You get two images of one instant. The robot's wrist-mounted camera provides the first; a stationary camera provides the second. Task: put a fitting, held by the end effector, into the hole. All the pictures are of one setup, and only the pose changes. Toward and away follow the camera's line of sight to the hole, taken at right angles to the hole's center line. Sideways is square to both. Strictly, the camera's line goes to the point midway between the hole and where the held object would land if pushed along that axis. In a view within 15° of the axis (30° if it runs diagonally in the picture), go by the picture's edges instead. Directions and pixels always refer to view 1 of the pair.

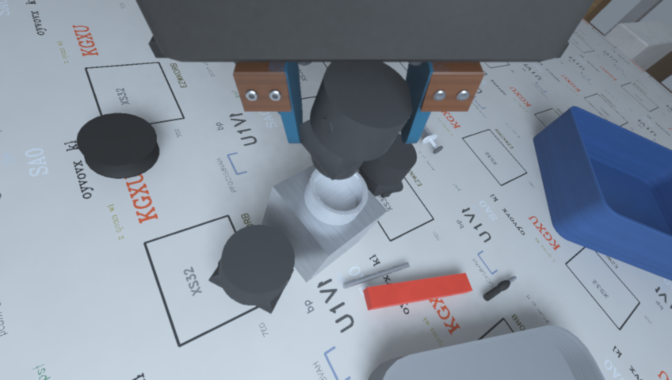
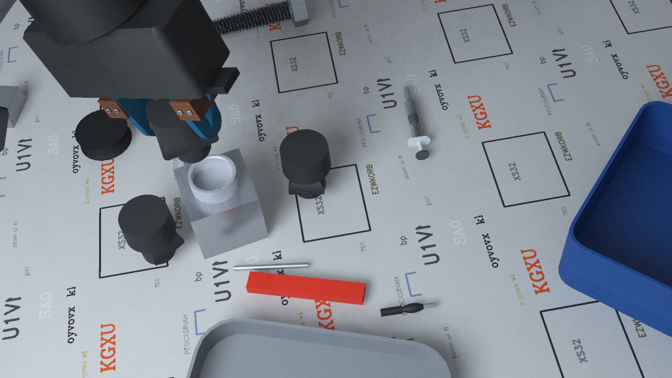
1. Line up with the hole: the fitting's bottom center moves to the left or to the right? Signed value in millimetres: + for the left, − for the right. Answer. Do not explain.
-10.1

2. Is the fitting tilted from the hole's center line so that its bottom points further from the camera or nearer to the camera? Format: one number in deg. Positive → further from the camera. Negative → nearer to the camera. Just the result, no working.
+5.2

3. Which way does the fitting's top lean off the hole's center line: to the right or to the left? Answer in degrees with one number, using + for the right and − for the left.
-0.2
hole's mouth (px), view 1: (339, 187)
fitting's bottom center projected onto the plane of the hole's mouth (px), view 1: (322, 182)

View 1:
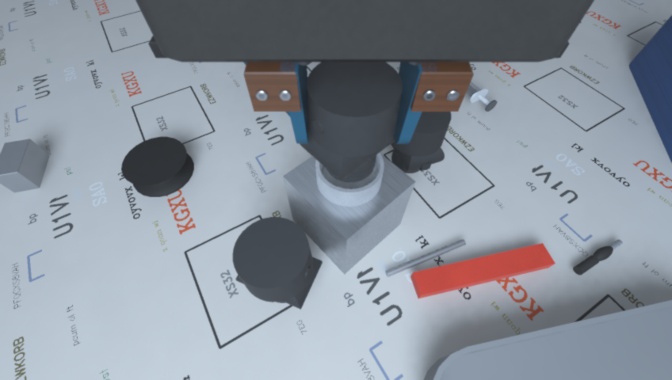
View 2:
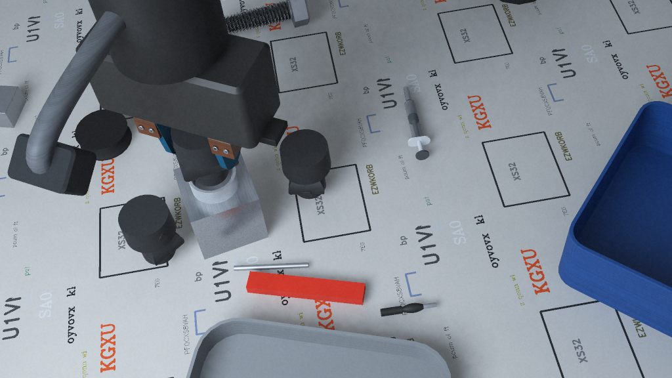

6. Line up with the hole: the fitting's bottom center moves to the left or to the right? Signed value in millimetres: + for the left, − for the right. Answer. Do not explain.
0.0

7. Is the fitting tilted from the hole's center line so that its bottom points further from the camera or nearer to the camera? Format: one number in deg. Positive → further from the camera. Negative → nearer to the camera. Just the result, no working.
0.0

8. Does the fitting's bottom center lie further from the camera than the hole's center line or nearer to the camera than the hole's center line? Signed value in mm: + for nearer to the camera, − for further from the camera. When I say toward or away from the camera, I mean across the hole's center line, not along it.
0.0

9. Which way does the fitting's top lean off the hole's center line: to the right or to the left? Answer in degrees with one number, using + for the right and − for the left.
0.0
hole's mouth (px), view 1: (349, 163)
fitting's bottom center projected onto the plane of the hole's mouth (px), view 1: (349, 163)

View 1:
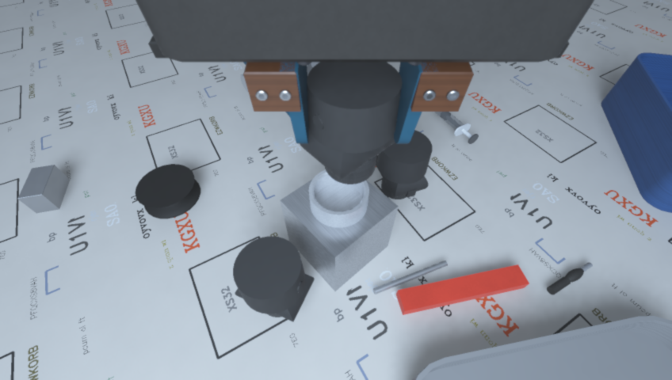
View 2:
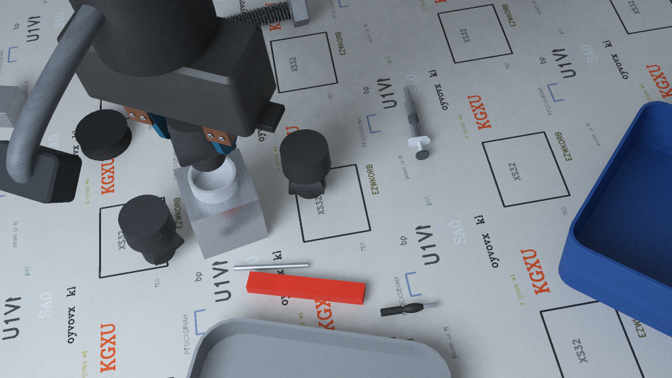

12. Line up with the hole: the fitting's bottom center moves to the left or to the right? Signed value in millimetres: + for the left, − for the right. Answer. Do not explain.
+5.6

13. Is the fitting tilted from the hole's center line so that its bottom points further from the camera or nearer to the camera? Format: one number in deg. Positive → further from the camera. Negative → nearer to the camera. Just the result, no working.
0.0

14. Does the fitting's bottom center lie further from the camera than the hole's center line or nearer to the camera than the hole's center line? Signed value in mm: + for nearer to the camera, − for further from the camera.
+5.1

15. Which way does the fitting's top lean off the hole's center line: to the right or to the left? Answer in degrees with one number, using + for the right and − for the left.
0.0
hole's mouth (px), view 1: (339, 189)
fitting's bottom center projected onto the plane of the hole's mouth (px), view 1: (348, 196)

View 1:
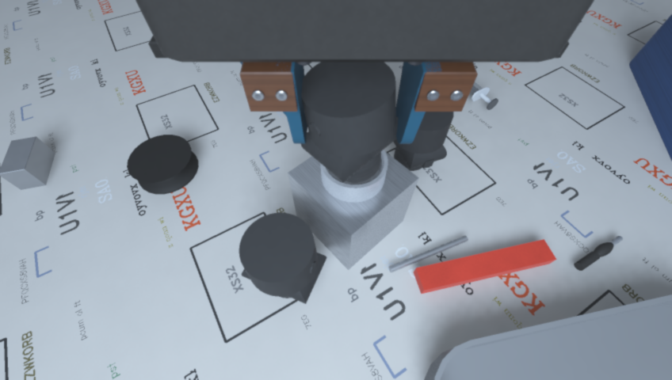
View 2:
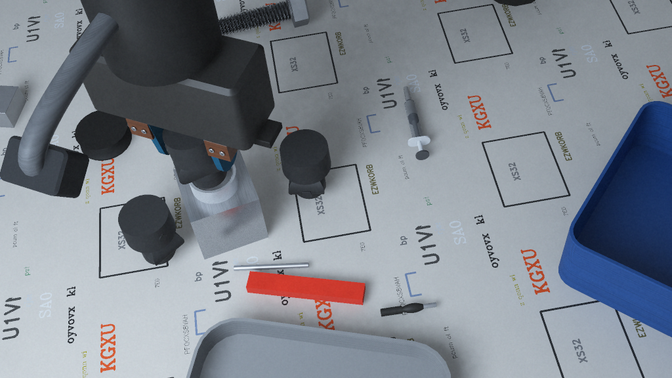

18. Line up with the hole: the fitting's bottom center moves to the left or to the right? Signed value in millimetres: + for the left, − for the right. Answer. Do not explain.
+0.9

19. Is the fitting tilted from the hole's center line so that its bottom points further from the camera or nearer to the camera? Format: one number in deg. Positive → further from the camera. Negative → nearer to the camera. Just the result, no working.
+0.6

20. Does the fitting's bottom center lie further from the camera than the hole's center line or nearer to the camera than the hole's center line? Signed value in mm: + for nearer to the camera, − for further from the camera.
+3.0

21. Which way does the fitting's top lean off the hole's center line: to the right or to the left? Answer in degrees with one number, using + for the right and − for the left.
-6.6
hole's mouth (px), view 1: (354, 160)
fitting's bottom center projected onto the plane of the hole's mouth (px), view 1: (355, 164)

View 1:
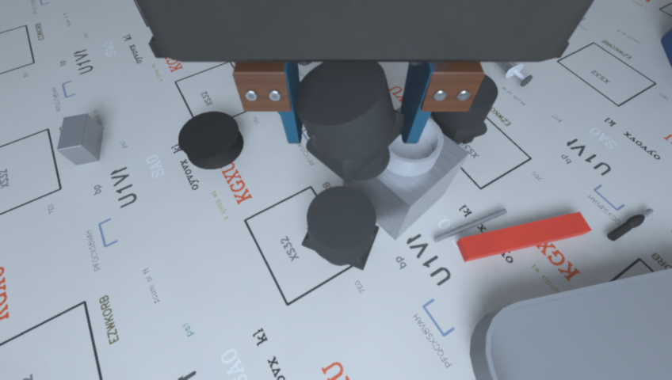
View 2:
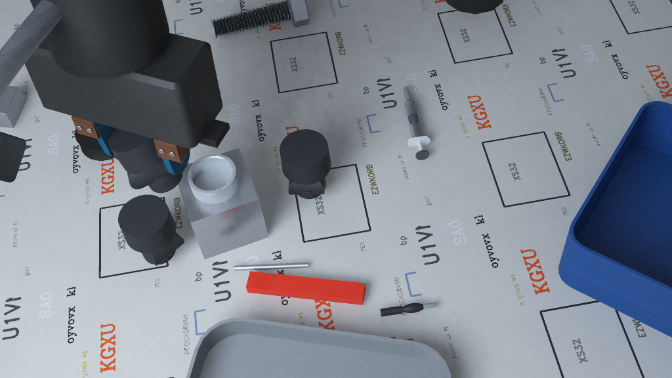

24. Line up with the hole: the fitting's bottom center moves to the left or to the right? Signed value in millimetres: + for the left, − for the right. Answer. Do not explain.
-21.2

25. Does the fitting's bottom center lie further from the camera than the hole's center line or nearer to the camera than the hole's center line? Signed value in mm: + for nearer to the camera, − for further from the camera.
+25.3

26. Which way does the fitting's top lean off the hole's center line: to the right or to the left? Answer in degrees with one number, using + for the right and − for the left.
-16.1
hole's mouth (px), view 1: (411, 136)
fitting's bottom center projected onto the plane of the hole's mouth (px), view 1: (364, 163)

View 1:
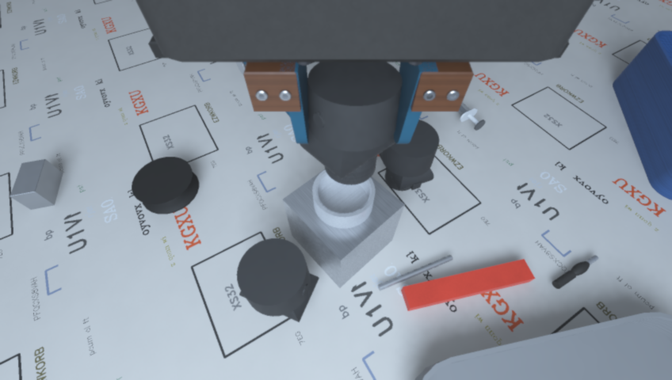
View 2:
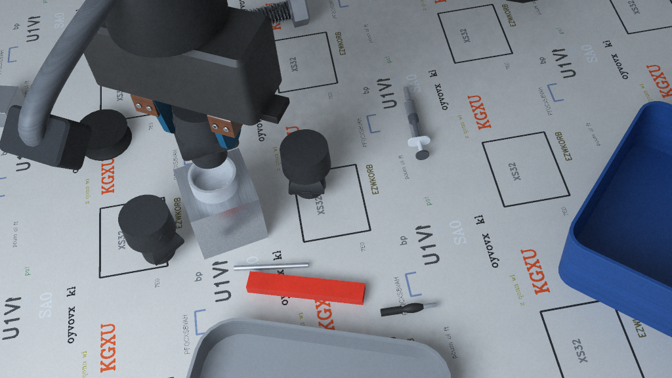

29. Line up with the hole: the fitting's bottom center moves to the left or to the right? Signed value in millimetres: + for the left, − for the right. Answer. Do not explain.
+2.8

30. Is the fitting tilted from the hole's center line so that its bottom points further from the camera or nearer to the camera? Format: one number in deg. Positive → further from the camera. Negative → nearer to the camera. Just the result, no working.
-6.8

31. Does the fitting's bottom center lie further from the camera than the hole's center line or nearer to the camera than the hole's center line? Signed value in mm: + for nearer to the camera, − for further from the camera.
-0.3
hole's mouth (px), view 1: (343, 189)
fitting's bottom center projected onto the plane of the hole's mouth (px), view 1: (348, 189)
